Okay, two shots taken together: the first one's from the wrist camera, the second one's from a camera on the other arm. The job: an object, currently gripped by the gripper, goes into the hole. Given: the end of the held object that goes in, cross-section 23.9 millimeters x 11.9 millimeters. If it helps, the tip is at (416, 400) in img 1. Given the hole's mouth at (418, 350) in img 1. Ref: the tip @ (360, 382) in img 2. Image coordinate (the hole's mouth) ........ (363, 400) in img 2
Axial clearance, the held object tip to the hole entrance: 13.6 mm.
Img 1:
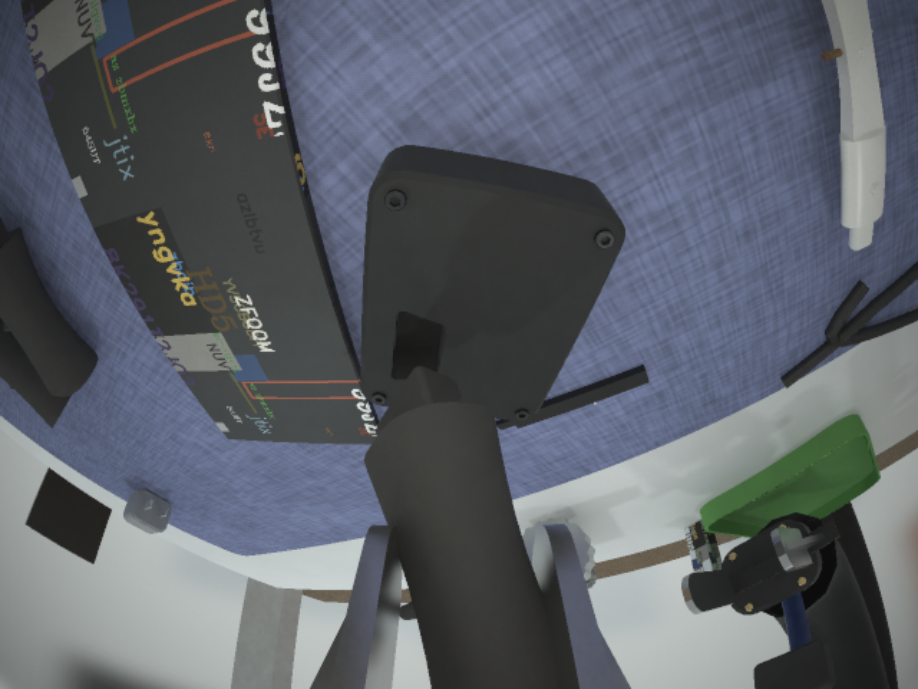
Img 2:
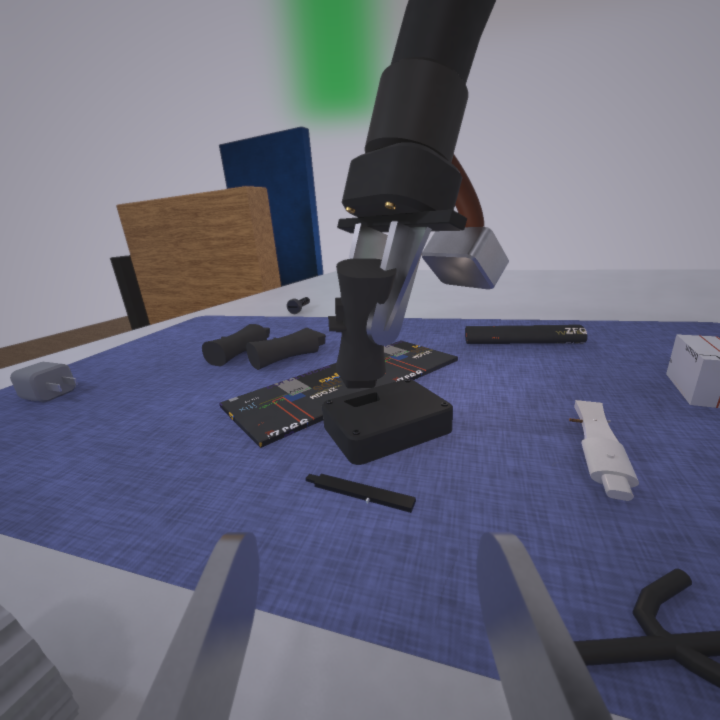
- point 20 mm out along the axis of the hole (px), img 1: (411, 417)
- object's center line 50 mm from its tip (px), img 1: (482, 623)
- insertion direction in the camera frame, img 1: [0.00, -0.70, 0.71]
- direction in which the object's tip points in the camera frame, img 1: [-0.28, -0.72, 0.63]
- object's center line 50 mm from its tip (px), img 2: (363, 312)
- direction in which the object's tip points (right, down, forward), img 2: [-0.04, 0.80, 0.59]
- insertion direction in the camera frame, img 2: [0.07, 0.93, 0.36]
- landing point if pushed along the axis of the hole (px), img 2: (361, 401)
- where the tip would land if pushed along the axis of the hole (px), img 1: (420, 357)
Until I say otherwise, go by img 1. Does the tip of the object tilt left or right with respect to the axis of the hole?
left
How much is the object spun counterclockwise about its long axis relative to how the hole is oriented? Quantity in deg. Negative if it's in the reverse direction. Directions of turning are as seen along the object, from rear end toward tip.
-19
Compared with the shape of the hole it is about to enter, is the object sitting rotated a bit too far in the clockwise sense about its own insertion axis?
Yes
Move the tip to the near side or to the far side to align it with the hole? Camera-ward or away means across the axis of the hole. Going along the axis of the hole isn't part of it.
near side
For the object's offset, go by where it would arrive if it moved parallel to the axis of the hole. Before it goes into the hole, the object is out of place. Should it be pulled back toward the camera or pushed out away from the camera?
Pulled back
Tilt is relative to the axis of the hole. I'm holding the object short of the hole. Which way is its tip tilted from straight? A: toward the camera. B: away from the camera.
A
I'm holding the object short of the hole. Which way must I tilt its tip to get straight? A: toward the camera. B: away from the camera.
B
